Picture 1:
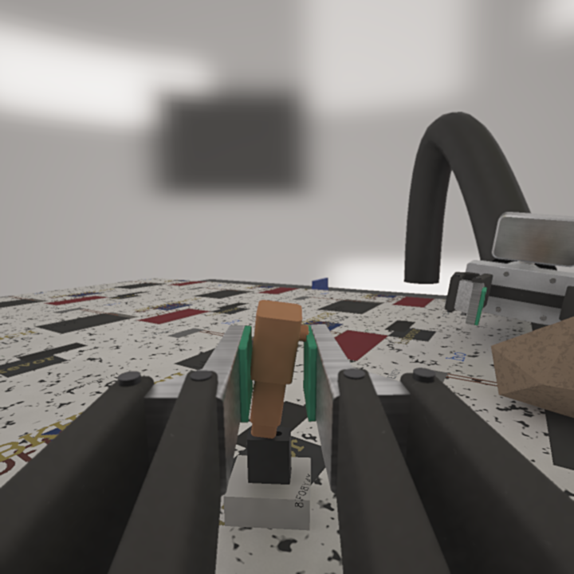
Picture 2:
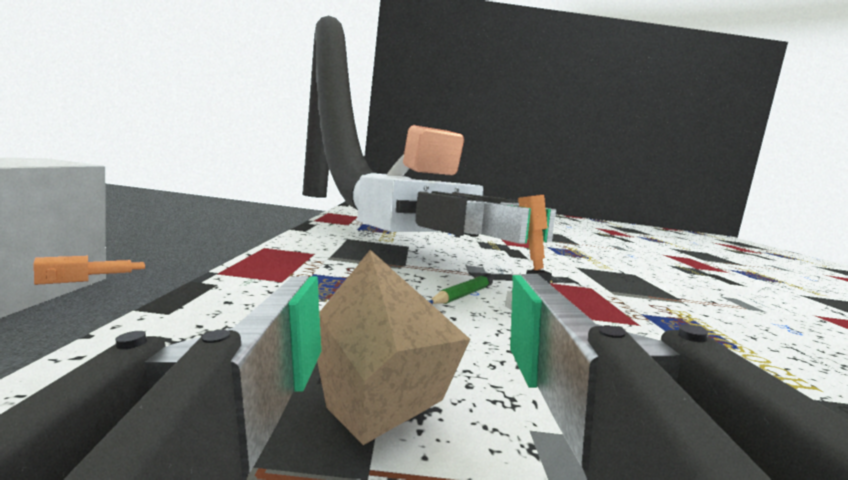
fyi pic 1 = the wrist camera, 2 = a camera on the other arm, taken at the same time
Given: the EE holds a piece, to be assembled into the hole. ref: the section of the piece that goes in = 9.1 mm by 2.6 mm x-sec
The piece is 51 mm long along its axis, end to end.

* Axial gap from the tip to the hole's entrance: 0.9 mm
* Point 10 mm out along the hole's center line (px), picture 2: [541, 257]
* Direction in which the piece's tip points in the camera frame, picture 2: [0.12, 0.99, 0.05]
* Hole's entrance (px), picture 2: [539, 271]

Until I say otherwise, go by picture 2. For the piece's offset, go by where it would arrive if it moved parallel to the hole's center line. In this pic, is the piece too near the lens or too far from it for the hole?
Too far

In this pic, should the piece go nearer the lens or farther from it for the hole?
Nearer
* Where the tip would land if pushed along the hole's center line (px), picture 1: [263, 437]
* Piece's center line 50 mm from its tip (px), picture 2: [531, 197]
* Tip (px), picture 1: [263, 434]
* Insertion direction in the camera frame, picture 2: [-0.13, 0.98, 0.17]
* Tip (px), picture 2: [538, 269]
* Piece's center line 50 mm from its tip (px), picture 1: [279, 311]
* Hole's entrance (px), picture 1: [269, 433]

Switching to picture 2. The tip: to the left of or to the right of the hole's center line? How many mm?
Left, 0.6 mm

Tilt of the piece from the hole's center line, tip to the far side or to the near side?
Near side

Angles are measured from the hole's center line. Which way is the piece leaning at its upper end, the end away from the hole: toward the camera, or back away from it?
Back away from it

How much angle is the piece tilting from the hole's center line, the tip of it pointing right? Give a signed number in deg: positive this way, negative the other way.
16

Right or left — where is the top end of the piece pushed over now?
It is pushed over to the left.

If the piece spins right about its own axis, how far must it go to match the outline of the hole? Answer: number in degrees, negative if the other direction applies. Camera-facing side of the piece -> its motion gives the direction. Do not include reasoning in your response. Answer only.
-4
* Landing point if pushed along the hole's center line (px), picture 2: [538, 270]
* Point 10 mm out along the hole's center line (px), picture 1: [268, 408]

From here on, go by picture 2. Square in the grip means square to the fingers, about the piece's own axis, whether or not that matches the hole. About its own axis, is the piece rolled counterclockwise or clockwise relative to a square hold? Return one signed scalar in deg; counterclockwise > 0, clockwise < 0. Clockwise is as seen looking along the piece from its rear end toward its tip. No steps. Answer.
-3
